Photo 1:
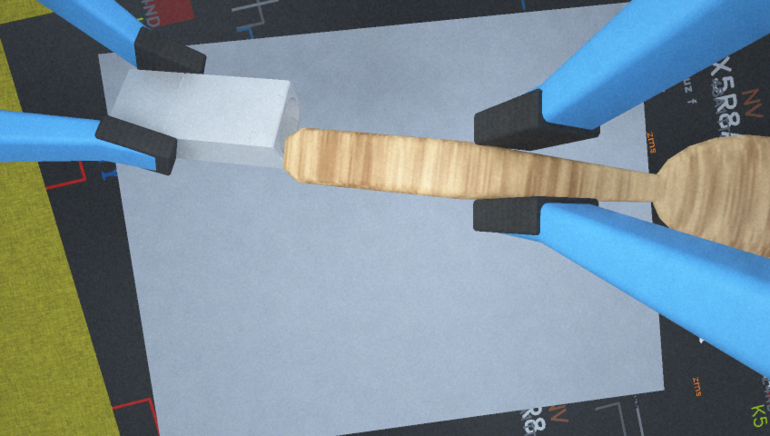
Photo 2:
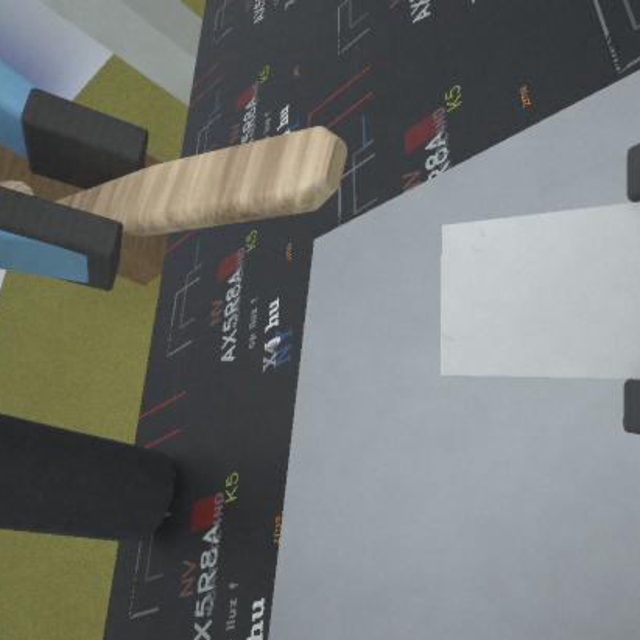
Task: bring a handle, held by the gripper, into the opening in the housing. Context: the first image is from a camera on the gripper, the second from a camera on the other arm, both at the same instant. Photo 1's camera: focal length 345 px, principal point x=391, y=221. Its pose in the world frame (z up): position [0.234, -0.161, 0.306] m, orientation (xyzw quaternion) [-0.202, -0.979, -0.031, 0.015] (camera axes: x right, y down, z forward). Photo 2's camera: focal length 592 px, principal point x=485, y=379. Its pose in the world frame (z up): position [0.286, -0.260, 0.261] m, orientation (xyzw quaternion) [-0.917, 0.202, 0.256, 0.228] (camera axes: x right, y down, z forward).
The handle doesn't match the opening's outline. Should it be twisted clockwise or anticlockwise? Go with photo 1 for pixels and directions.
clockwise
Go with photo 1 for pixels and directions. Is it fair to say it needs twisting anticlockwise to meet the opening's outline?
No
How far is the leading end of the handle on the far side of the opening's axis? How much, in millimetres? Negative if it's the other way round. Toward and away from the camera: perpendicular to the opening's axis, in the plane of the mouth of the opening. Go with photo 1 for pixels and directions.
-26.8
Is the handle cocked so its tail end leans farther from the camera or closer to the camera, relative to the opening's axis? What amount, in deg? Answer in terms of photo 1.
0.0°
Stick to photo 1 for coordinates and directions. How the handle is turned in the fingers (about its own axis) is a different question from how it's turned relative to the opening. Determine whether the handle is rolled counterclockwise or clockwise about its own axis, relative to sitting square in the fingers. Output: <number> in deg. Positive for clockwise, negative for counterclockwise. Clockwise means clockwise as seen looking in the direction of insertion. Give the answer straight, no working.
-0.1
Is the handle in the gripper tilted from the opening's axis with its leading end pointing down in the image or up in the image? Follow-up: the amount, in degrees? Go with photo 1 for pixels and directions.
0.0°
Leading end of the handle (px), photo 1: x=286, y=153
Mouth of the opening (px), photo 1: x=289, y=126
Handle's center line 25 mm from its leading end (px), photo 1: x=382, y=162
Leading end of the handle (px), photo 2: x=336, y=164
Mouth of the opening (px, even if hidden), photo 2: x=462, y=304
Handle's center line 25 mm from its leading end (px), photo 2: x=224, y=186
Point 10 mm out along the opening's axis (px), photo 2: x=414, y=306
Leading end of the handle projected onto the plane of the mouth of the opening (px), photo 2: x=394, y=153
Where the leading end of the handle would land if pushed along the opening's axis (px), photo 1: x=247, y=150
